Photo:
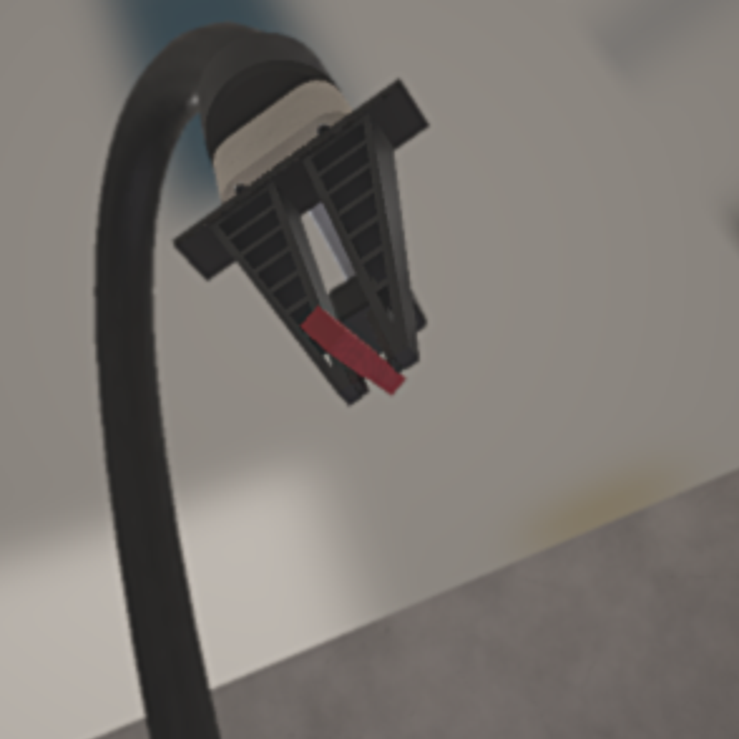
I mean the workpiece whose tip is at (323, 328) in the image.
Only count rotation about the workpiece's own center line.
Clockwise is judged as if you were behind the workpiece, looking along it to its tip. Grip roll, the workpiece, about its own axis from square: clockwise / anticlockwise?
Clockwise
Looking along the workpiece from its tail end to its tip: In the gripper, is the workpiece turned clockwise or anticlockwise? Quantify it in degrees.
Clockwise, 17.3°
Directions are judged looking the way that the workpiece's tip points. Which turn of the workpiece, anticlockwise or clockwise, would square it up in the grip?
Anticlockwise
